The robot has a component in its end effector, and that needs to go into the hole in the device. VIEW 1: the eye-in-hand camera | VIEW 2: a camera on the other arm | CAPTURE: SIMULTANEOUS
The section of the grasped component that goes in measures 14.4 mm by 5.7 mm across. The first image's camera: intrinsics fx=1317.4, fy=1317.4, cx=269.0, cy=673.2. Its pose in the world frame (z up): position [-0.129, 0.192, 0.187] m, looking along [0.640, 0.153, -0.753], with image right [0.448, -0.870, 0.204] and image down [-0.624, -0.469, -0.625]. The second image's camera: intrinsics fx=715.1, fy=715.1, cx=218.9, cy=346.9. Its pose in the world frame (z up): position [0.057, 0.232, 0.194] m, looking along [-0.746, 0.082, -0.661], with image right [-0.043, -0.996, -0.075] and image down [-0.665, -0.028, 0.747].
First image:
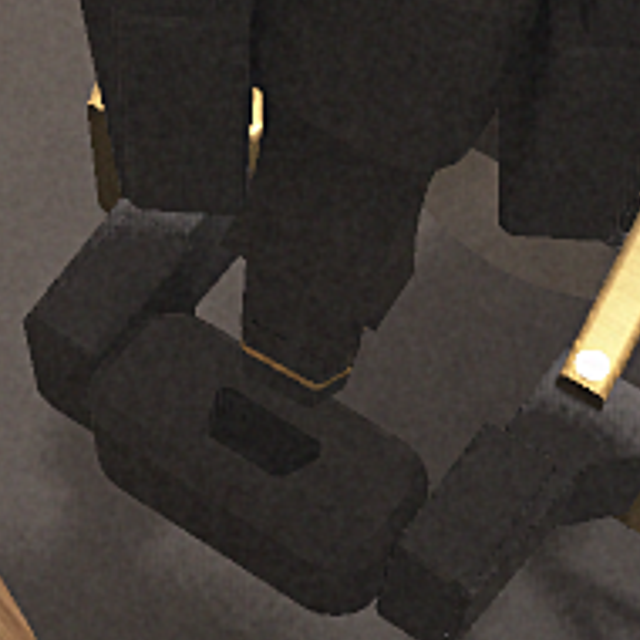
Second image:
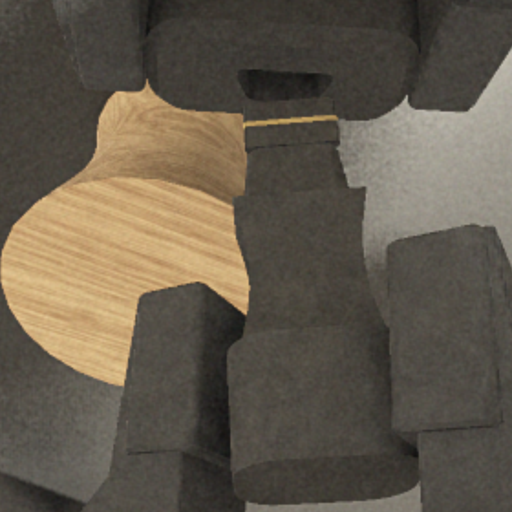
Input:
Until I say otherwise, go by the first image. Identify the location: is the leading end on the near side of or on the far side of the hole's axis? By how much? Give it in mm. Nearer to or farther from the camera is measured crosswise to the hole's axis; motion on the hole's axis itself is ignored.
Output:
3.3 mm to the far side
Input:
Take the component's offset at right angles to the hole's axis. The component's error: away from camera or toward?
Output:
Away from the camera.
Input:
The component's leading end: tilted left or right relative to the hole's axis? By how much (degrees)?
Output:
7.9° left
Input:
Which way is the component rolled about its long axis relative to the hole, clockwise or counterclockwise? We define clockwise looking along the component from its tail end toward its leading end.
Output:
Counterclockwise
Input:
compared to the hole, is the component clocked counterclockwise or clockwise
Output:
counterclockwise
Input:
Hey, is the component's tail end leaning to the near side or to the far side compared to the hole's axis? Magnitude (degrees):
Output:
3.8° to the far side
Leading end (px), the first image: (283, 374)
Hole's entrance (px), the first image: (258, 435)
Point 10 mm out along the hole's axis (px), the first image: (260, 390)
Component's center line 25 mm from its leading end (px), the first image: (327, 226)
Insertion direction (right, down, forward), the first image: [-0.03, 0.36, 0.93]
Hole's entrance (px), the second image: (283, 87)
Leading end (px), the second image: (287, 113)
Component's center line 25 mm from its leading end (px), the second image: (301, 240)
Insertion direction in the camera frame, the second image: [0.05, -0.93, 0.35]
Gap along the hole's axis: 8.7 mm
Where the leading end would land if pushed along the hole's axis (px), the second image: (288, 69)
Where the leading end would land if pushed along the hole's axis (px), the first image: (280, 414)
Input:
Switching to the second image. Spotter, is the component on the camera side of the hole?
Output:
Yes
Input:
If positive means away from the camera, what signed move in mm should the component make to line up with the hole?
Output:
+4.1 mm
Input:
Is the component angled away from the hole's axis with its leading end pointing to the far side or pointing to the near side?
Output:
Far side
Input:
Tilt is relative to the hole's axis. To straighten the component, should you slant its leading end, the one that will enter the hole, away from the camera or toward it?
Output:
toward
